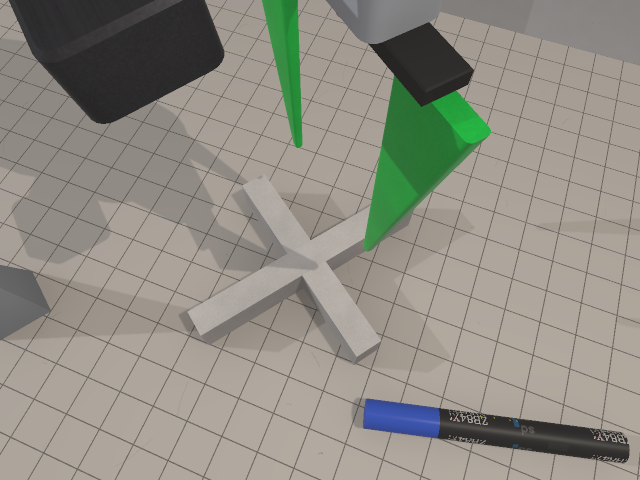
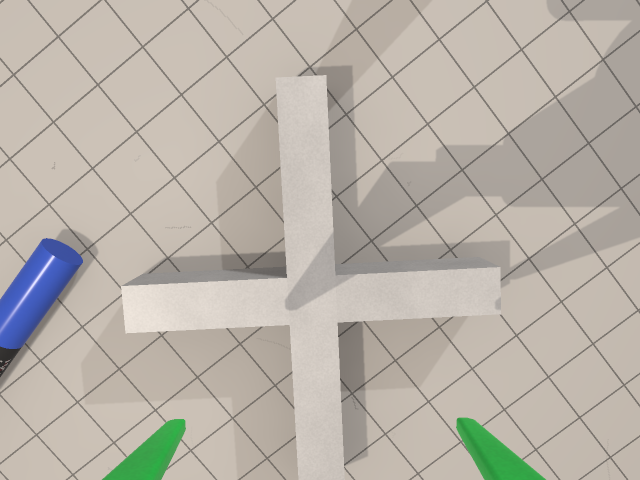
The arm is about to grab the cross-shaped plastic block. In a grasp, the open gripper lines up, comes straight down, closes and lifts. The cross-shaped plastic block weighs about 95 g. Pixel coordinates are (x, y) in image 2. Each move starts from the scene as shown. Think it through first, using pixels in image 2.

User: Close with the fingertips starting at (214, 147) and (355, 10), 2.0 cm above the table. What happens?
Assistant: Way in: clear.
The fingers overlap it by 0.4 cm from their tips.
They only catch its edge, so the first finger pushes it aside.
Answer: A finger catches its edge, and pushes it aside.

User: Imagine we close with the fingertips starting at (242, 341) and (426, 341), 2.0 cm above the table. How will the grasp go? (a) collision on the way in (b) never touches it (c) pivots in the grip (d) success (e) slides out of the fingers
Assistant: Way in: clear.
The fingers overlap it by 0.3 cm from their tips.
Width at the pads: 1.6 cm
Once gripped, the pads press on it about 5° from head-on.
Weight: about 95 g
Center of mass: (312, 292), 1.6 cm horizontally from the middle of where it's gripped
The pads can hold that.
Answer: d

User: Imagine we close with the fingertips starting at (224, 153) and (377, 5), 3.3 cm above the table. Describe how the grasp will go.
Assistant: Way in: clear.
Between the pads: nothing. They close 0.9 cm short of it.
Answer: The fingers miss it, and close on air.
